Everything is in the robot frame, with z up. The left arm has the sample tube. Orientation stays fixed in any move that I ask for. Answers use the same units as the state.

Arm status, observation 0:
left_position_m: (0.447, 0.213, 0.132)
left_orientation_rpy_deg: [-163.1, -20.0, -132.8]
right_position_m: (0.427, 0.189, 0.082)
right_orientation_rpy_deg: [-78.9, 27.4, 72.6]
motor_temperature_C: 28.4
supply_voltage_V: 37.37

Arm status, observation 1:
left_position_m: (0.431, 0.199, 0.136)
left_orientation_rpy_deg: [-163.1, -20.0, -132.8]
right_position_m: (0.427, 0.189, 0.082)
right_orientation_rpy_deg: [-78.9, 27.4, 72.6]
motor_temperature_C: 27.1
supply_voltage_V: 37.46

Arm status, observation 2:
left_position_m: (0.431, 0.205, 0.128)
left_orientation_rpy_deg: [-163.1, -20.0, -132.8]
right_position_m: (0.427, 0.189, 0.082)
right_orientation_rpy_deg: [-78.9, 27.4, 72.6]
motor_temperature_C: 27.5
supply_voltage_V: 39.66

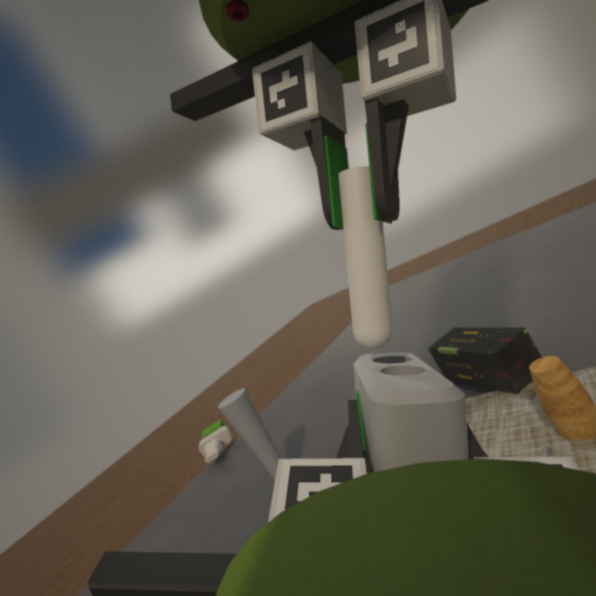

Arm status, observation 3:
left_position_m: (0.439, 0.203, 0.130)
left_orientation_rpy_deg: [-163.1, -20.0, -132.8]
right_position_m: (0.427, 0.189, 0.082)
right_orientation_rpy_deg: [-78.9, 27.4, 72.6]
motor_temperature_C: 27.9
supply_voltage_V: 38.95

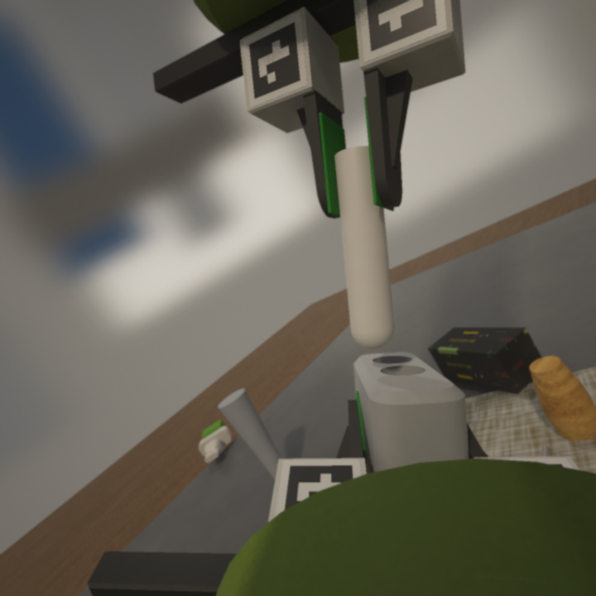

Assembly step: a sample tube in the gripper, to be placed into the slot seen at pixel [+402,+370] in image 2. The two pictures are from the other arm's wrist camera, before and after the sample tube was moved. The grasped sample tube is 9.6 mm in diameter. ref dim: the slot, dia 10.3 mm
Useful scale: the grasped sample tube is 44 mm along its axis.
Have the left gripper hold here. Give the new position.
(0.439, 0.203, 0.130)
